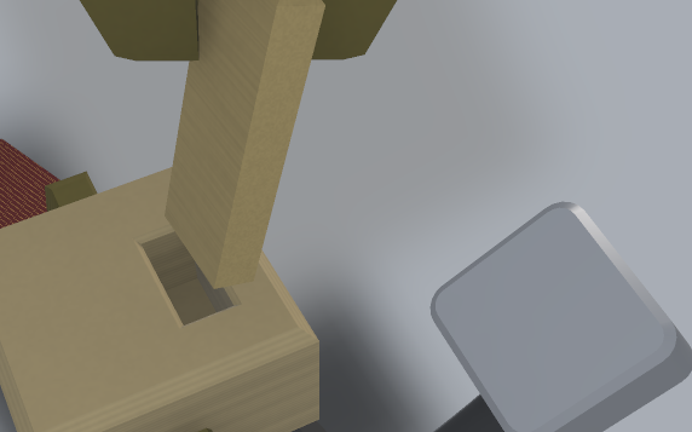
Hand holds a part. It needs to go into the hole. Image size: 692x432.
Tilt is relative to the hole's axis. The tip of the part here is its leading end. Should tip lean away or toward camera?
away
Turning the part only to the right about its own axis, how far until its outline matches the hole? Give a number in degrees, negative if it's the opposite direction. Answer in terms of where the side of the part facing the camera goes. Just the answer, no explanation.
-2.6
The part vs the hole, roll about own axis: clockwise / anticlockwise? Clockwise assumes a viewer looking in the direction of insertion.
anticlockwise
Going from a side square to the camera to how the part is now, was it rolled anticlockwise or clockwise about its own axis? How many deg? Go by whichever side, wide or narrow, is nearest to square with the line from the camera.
anticlockwise, 33.2°
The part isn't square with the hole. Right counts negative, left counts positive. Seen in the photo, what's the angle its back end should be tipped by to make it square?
16.3°
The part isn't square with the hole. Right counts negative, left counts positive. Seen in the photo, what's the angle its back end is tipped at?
-16.3°
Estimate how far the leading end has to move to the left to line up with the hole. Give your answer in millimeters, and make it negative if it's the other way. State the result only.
+2.2
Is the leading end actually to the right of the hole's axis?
yes
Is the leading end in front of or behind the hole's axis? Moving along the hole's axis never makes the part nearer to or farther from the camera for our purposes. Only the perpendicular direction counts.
in front
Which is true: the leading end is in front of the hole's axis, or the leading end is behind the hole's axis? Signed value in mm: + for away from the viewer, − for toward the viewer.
-5.3
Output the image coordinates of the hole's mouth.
[185, 270]
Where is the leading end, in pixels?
[206, 253]
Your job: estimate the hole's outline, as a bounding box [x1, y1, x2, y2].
[139, 222, 233, 321]
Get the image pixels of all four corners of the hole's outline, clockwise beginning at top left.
[139, 239], [187, 222], [233, 301], [182, 321]
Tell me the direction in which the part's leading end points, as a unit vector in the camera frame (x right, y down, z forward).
[-0.20, 0.69, 0.69]
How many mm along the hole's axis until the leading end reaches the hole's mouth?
7.9 mm
